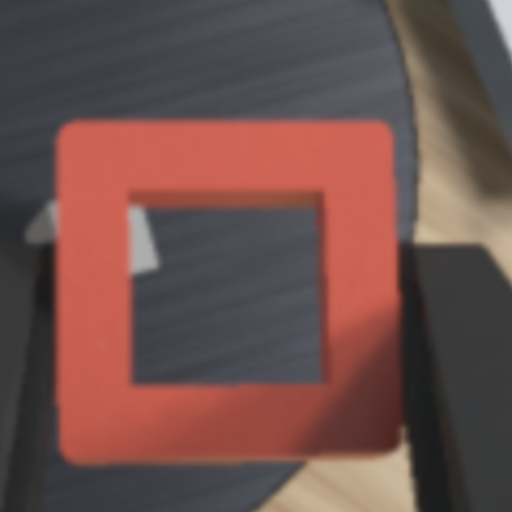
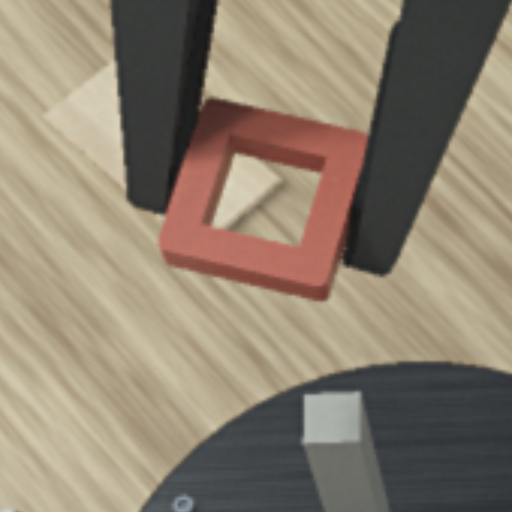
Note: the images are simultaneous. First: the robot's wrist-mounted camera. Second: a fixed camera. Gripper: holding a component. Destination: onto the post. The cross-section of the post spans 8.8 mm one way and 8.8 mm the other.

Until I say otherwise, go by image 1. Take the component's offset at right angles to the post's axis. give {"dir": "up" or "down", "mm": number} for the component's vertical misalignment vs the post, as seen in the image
{"dir": "down", "mm": 6.9}
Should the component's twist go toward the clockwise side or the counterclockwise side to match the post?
counterclockwise
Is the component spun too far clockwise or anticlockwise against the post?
clockwise
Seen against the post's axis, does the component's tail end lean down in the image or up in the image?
Up
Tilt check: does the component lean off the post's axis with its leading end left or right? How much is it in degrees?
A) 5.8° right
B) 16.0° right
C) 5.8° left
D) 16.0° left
A
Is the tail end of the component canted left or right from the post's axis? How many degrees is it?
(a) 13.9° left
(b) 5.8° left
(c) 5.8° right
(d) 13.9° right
b
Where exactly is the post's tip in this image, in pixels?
(103, 235)
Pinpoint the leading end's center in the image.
(224, 299)
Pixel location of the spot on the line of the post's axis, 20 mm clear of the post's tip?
(124, 223)
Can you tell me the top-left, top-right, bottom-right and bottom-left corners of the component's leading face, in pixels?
(61, 142), (379, 141), (391, 459), (61, 464)
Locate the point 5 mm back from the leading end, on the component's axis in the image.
(228, 287)
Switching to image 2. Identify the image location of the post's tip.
(331, 417)
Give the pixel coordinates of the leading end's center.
(268, 208)
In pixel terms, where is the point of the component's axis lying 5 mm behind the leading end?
(264, 192)
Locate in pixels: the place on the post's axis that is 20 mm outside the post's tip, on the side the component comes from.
(313, 351)
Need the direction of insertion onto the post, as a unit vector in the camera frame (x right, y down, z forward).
[0.07, 0.44, 0.89]
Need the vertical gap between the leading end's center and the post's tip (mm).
45.2
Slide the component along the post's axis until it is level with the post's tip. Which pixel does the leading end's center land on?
(316, 374)
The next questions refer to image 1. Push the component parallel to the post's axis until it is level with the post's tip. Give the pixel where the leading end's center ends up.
(152, 305)
